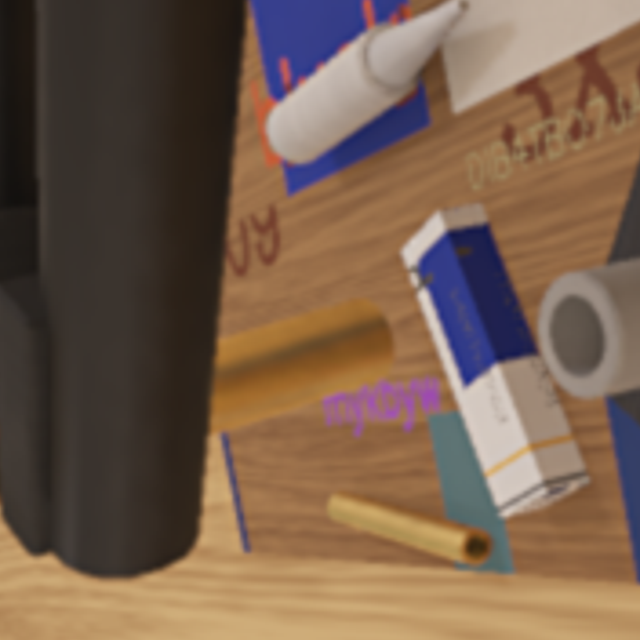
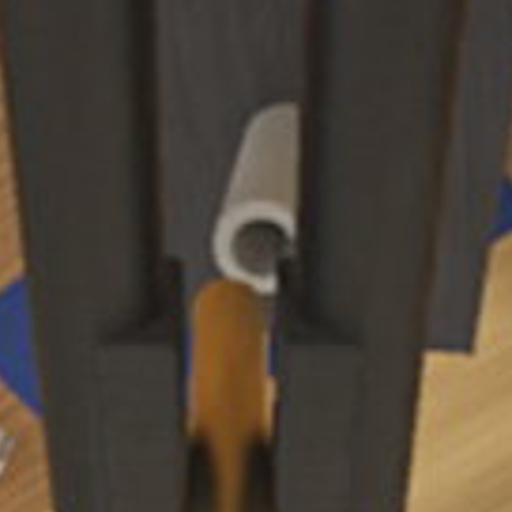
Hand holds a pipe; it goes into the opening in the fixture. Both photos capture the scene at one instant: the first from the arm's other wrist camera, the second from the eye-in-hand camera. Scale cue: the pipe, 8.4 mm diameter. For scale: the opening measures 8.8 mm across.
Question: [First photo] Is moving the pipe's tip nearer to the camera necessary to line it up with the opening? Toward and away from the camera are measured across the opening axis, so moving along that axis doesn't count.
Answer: No
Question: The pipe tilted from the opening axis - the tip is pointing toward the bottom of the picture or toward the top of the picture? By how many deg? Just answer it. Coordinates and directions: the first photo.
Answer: 5° up
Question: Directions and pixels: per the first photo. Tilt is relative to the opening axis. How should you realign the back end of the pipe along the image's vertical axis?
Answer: Tilt it up
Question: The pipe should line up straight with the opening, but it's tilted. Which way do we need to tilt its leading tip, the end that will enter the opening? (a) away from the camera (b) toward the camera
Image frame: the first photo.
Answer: b
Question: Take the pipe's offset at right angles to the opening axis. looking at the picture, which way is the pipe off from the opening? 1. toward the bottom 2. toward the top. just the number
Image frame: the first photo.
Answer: 2
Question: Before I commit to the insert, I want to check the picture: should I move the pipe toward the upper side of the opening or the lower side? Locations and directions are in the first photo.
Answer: Move it toward the lower side in the picture.
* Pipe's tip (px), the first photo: (366, 339)
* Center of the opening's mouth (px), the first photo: (576, 336)
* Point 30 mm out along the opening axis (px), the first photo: (320, 392)
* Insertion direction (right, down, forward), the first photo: [0.94, -0.22, 0.26]
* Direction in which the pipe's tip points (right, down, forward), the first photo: [0.89, -0.30, 0.35]
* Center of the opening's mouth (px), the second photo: (262, 248)
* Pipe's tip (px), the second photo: (229, 310)
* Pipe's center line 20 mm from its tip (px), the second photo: (229, 405)
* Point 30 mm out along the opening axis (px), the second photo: (234, 365)
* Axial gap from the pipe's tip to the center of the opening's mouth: 24.9 mm
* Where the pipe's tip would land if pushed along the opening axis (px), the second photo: (253, 218)
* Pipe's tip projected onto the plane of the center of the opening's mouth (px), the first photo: (580, 295)
